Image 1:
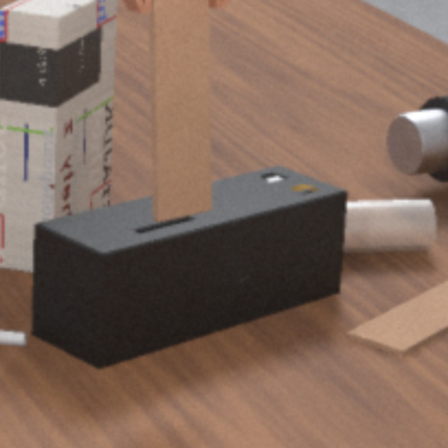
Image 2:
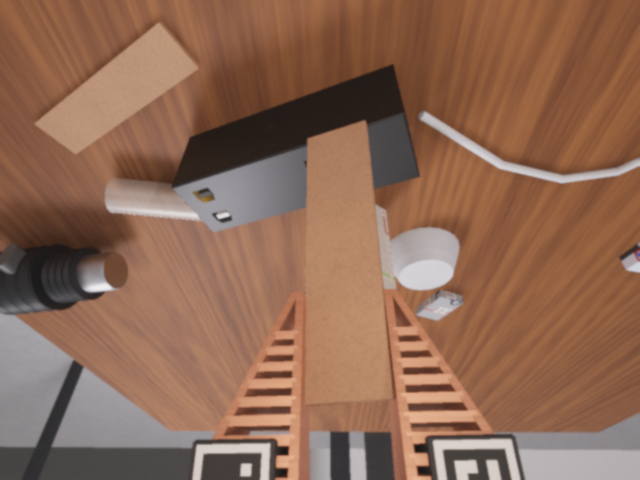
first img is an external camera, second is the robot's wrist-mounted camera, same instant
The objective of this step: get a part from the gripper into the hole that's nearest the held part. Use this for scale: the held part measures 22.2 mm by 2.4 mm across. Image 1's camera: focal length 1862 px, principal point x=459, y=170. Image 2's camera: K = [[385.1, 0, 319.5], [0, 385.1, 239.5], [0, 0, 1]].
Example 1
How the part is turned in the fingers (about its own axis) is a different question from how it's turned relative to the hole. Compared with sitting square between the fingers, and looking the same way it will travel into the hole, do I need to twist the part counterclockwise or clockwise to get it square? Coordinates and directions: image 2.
clockwise

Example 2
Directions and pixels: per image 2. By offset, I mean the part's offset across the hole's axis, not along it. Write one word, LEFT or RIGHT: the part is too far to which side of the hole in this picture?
RIGHT

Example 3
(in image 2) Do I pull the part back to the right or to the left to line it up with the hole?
left

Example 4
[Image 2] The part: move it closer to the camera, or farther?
Farther

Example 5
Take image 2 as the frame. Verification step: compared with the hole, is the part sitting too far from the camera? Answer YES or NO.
NO

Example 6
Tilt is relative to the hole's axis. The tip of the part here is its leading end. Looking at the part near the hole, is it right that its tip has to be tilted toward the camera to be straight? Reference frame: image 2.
No

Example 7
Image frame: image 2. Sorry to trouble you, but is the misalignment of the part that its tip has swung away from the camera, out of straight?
No
